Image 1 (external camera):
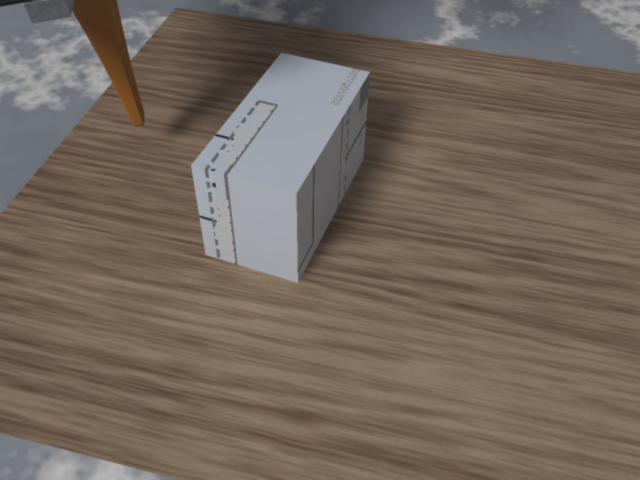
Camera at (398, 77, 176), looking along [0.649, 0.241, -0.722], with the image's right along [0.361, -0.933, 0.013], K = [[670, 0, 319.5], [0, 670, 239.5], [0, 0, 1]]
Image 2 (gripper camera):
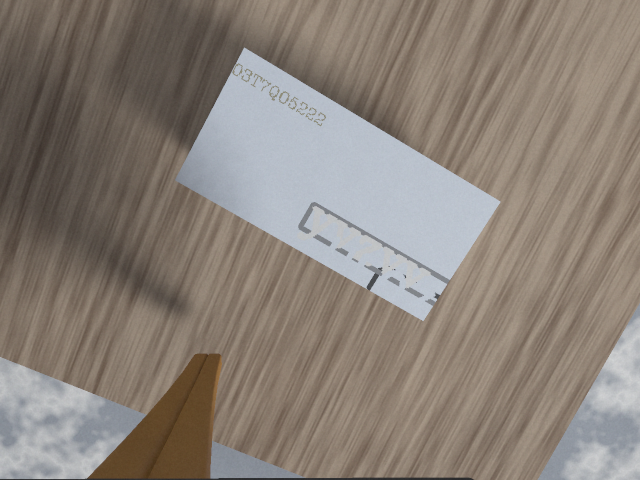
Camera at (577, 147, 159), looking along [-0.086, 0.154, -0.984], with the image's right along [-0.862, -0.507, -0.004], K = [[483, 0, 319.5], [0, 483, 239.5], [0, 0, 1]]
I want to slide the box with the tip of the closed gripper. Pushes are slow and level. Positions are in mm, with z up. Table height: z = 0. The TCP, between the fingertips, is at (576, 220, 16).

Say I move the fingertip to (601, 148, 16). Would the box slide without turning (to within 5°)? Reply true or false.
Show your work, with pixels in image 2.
The push goes from (208, 358) to (248, 114).
In image 2, it goes mostly up.
The center of mass is at (335, 185).
The push's line passes left of the center of mass.
Pushing up, left of the center of mass, turns it clockwise.
Answer: false

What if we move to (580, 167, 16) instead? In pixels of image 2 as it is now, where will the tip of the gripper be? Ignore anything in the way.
(279, 207)

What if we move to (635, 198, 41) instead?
(15, 216)

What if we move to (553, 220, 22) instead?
(269, 403)
